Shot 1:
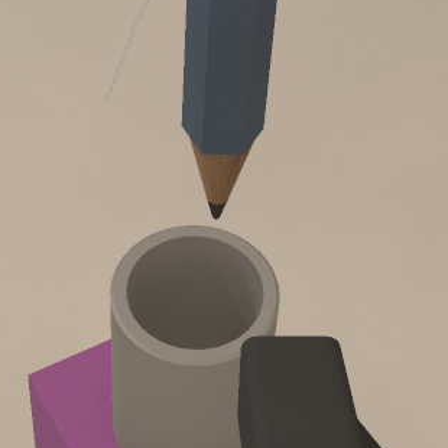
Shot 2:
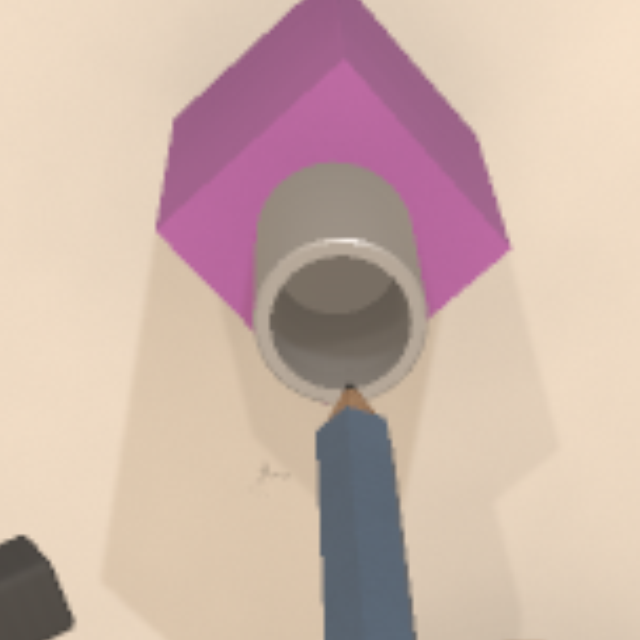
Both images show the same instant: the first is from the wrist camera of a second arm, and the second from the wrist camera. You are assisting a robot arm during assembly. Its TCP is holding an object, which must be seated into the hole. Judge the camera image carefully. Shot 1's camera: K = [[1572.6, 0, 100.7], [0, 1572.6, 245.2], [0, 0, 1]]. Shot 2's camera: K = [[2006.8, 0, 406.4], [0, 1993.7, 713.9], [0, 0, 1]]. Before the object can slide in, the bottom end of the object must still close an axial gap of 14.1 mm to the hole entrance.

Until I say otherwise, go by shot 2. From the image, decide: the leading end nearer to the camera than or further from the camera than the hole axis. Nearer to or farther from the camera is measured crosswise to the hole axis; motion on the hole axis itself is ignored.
further
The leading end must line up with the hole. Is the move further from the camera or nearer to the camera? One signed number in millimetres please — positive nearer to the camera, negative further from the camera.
+1.8
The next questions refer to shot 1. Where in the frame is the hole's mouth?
x=194, y=291
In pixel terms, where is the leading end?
x=216, y=216
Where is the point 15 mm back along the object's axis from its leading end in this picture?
x=222, y=125
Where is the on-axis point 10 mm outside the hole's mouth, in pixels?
x=197, y=240
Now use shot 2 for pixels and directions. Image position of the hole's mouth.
x=340, y=324
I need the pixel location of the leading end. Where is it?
x=350, y=386
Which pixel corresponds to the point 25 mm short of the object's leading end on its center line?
x=358, y=486
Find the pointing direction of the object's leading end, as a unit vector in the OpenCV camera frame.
[-0.06, -0.52, 0.85]
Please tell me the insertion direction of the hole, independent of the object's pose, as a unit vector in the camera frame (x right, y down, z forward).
[-0.05, -0.52, 0.85]
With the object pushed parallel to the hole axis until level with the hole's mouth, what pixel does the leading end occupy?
x=346, y=338
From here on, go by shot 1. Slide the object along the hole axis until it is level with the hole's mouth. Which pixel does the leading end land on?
x=210, y=290
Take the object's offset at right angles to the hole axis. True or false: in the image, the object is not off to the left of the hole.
True
